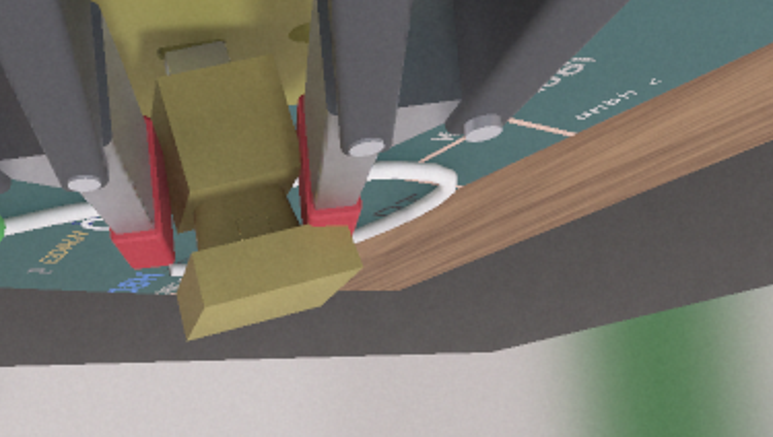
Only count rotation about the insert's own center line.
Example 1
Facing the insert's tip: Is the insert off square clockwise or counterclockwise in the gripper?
Counterclockwise
